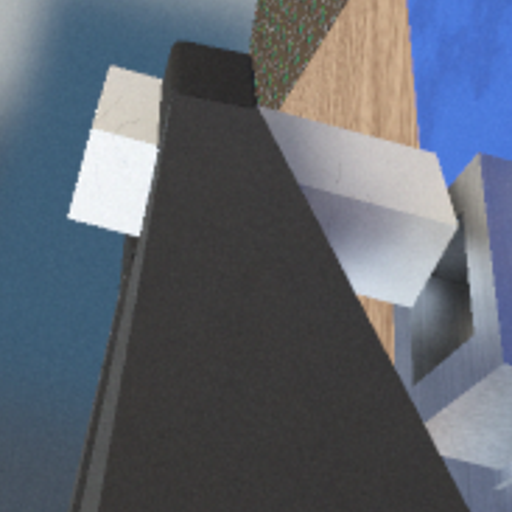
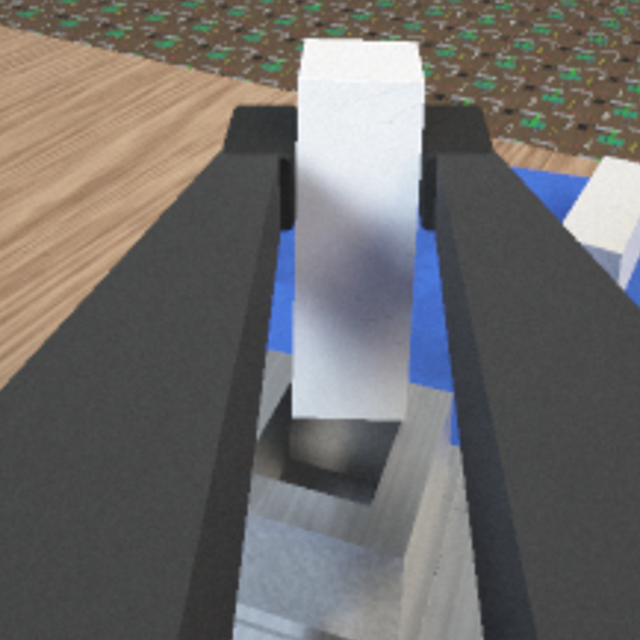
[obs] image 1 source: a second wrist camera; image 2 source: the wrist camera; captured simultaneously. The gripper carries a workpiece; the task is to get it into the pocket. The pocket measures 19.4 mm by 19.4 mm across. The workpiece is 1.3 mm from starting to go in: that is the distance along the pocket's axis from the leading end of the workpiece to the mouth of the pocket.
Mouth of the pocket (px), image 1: (437, 298)
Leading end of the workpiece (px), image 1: (424, 229)
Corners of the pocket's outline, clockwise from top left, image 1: (462, 210), (474, 334), (413, 386), (408, 269)
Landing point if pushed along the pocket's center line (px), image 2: (349, 387)
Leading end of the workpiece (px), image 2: (349, 380)
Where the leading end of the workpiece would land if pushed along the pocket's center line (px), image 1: (432, 231)
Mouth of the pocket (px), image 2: (326, 438)
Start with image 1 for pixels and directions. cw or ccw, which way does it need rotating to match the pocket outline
cw
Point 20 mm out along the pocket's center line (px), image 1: (309, 265)
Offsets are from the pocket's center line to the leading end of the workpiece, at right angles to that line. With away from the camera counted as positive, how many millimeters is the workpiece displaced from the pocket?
6.6 mm
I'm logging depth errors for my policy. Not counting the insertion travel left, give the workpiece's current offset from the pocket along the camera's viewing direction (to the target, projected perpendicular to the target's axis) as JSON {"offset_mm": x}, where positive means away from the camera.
{"offset_mm": 6.6}
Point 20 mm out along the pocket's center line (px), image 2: (330, 323)
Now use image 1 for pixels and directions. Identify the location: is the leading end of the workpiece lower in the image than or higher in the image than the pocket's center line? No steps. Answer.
Higher
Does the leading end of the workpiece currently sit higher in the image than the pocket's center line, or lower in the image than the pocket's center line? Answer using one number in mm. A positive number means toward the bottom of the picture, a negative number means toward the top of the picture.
-9.6
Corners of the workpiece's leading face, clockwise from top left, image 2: (299, 344), (400, 347), (405, 421), (292, 417)
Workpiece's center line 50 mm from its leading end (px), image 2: (360, 91)
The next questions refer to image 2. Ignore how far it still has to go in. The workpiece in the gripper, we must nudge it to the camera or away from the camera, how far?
To the camera, 11.2 mm.
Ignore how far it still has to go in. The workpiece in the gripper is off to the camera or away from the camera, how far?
Away from the camera, 11.2 mm.
